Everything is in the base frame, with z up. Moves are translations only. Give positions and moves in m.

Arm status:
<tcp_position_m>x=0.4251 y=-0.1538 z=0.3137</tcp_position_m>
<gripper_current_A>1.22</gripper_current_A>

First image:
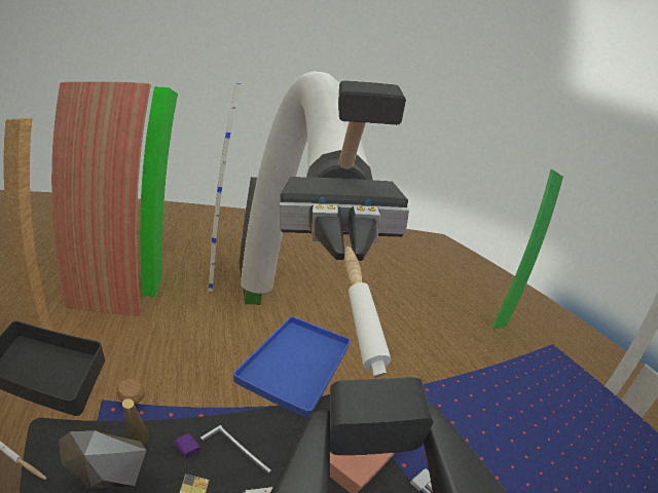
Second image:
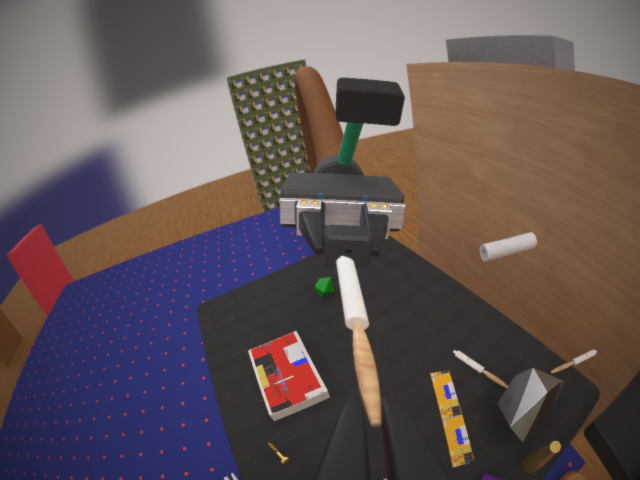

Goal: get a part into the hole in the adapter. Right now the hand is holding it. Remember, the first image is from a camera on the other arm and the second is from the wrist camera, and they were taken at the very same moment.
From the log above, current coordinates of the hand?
x=0.4251 y=-0.1538 z=0.3137

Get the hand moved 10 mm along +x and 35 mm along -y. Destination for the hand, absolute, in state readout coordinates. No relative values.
x=0.4351 y=-0.1888 z=0.3137

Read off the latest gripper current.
1.22 A
